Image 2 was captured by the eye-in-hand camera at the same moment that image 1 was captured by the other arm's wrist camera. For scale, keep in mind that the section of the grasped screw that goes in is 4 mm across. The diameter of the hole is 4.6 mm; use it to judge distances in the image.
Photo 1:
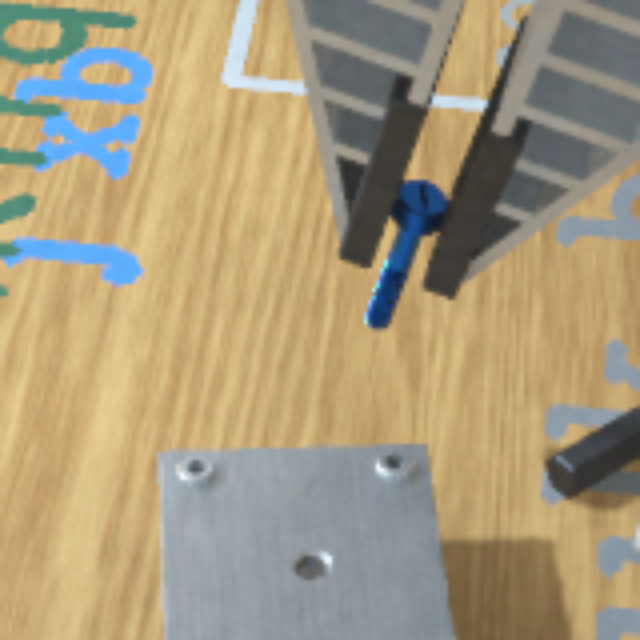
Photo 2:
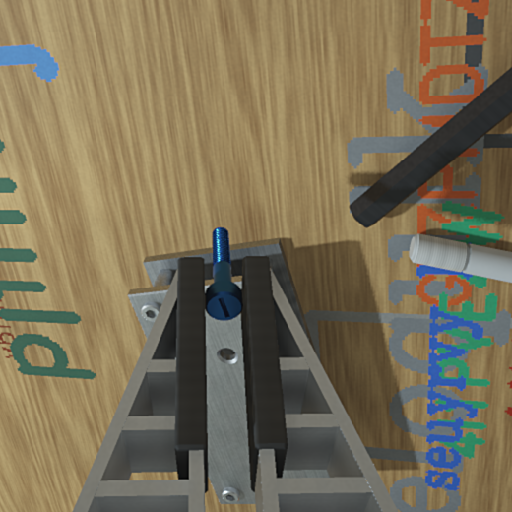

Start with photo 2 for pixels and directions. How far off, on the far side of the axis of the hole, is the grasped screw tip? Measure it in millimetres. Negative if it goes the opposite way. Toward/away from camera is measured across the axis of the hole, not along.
-43.4

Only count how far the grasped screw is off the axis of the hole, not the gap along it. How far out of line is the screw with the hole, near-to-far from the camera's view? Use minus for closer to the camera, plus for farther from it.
-43.4 mm

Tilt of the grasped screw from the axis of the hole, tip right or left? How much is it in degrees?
Left, 12°

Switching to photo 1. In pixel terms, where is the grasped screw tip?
(377, 321)

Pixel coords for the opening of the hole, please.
(312, 564)

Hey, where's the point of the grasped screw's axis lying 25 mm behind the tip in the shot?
(423, 197)

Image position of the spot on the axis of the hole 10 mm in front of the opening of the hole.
(314, 516)

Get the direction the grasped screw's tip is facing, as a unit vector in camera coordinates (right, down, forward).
[-0.24, 0.52, 0.82]

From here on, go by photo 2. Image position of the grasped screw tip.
(220, 233)

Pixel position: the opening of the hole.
(227, 355)

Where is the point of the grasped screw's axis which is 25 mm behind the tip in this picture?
(224, 307)

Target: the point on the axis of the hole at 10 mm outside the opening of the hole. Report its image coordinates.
(220, 383)

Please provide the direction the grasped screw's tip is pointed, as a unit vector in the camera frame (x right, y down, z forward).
[0.00, -0.49, 0.87]

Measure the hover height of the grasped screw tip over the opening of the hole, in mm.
6.6 mm

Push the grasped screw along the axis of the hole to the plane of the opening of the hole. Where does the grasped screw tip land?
(225, 218)

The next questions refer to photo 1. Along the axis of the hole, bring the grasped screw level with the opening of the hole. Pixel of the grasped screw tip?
(374, 354)

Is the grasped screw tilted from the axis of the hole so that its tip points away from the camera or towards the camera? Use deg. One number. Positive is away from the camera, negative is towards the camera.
+3

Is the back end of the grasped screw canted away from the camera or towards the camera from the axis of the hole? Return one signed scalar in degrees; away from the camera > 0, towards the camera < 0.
-3
